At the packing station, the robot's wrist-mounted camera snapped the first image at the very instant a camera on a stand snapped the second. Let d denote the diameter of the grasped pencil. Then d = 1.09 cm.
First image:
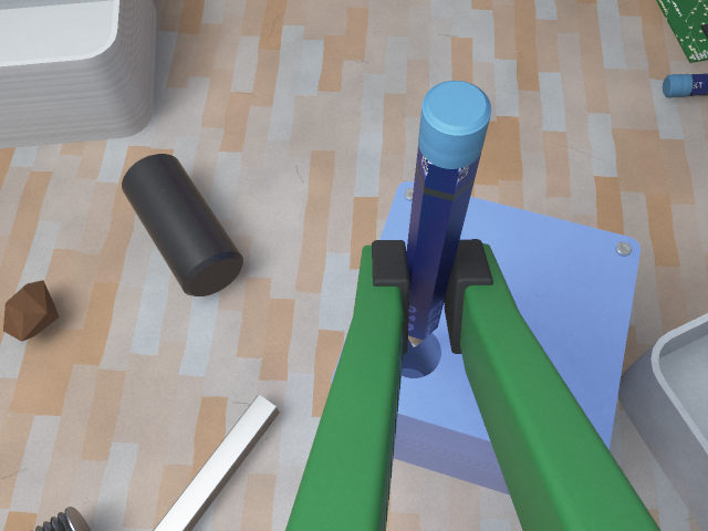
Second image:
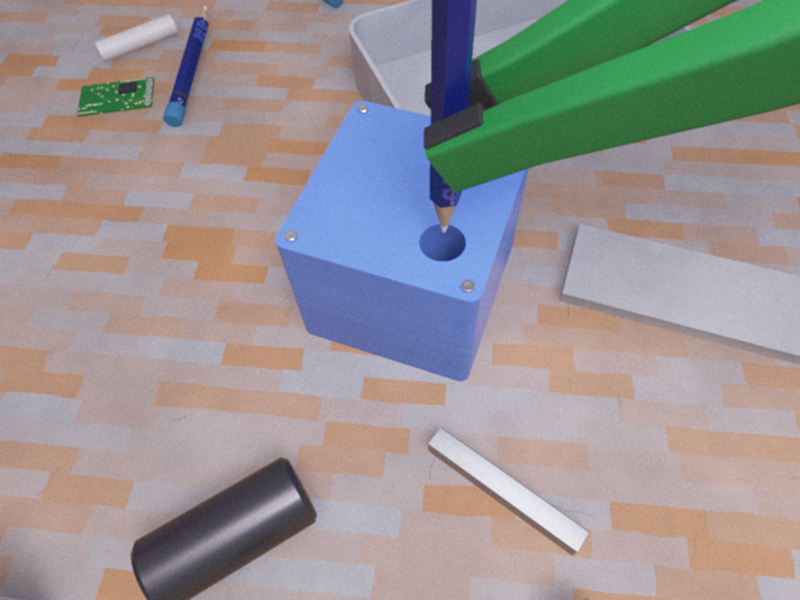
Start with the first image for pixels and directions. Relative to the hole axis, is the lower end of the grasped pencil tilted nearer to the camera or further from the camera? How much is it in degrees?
0.1 deg nearer
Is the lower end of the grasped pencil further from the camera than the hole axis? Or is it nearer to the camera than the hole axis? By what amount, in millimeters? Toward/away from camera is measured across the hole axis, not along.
0.3 mm nearer
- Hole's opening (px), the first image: (413, 351)
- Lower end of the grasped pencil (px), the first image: (414, 345)
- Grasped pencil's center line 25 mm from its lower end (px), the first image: (420, 313)
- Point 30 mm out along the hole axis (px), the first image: (419, 314)
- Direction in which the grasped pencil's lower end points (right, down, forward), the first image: [0.01, 0.44, 0.90]
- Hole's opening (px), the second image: (442, 242)
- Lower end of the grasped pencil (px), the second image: (443, 231)
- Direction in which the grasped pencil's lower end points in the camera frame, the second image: [0.03, 0.52, 0.85]
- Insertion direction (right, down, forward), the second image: [0.03, 0.52, 0.85]
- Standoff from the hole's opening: 6.6 mm
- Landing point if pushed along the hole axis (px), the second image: (443, 242)
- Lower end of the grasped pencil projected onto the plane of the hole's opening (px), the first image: (413, 352)
